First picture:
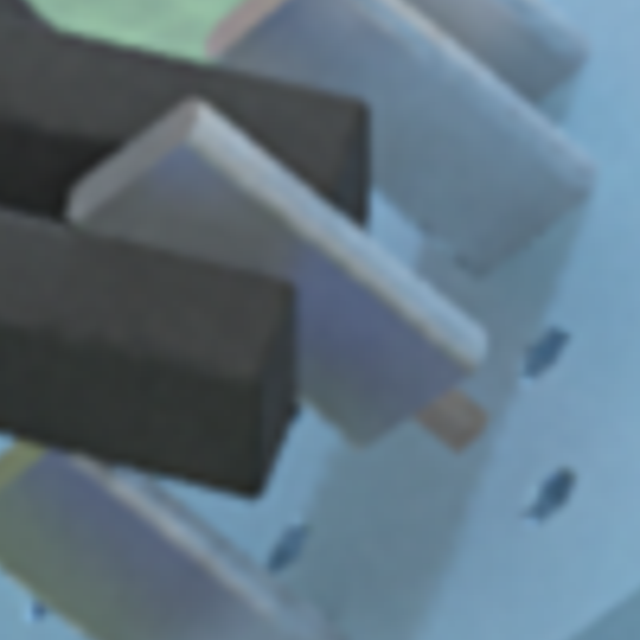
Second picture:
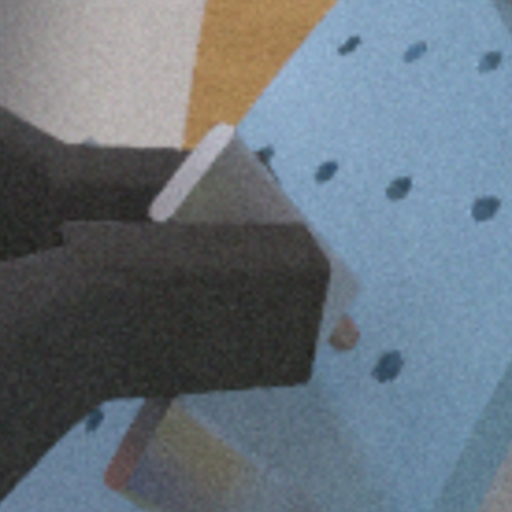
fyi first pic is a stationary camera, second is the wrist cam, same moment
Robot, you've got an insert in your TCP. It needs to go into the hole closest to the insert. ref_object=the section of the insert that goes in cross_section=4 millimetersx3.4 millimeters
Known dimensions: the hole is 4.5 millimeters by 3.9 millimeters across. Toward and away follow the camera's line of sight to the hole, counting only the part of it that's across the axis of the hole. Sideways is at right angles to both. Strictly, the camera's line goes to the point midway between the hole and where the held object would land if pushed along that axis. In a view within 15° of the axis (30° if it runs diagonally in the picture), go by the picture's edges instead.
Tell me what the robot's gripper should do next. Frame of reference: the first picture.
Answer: Roll the insert 4° anticlockwise, as seen from its back end. Move the insert 1.4 mm nearer to the camera. Then push it straight in.

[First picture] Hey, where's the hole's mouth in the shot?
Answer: [549, 496]

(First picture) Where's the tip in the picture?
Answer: [469, 430]

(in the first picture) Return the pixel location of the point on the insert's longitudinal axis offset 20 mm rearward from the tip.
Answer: [248, 252]

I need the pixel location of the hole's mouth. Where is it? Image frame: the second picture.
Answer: [387, 366]

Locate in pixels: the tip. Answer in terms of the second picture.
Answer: [347, 339]

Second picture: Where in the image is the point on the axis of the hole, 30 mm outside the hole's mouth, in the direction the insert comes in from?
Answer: [237, 211]

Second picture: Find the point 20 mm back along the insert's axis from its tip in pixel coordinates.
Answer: [248, 235]

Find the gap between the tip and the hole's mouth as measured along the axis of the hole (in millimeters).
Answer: 6.6

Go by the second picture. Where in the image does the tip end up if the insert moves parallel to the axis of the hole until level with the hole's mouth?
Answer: [378, 368]

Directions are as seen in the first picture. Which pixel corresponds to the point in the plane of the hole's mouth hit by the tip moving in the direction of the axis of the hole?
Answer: [541, 490]
